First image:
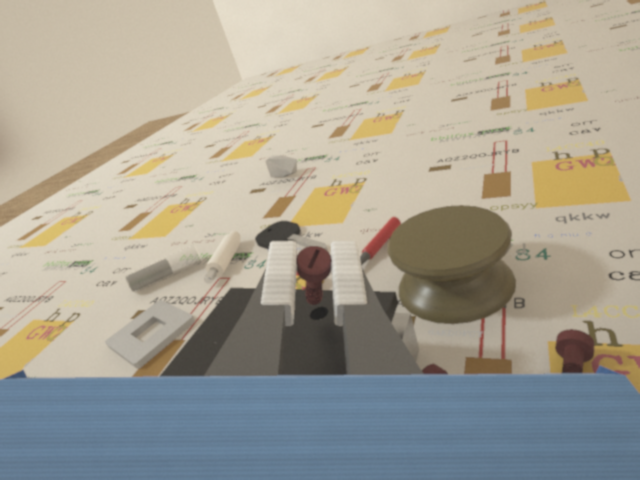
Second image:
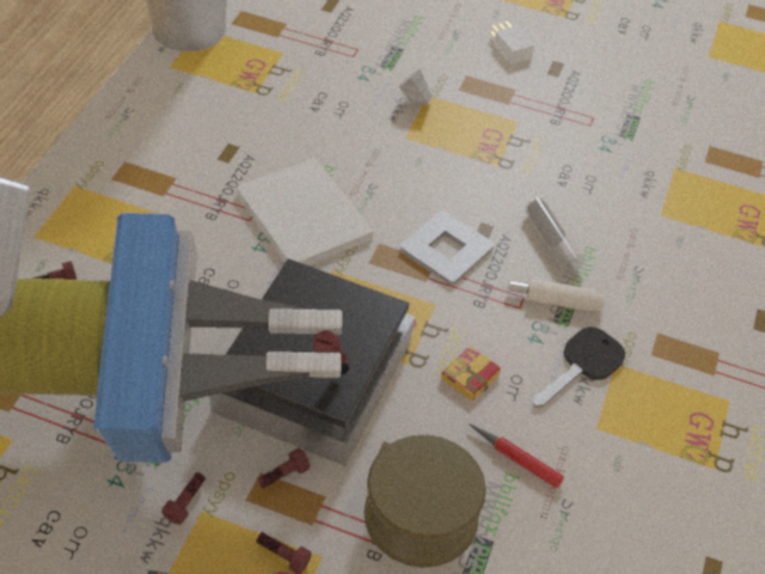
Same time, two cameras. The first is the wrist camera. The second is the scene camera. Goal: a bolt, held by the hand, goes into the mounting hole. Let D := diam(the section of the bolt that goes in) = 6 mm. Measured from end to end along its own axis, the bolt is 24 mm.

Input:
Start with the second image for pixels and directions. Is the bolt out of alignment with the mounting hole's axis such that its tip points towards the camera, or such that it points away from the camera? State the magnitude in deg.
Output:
away, 17°
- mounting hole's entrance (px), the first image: [319, 313]
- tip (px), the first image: [314, 298]
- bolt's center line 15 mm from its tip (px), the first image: [313, 274]
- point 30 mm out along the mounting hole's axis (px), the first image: [293, 246]
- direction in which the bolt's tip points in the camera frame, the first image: [-0.01, 0.63, 0.78]
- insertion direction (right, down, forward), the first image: [0.28, 0.82, 0.49]
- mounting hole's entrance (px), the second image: [341, 368]
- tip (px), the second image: [341, 359]
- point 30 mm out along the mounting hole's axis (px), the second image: [343, 328]
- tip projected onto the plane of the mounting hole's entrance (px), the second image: [341, 368]
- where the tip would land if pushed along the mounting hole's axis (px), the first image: [319, 313]
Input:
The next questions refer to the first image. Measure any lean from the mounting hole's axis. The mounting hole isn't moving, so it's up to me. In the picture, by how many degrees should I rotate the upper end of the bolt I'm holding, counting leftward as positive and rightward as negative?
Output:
11°
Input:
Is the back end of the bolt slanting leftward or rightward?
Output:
It slants rightward.
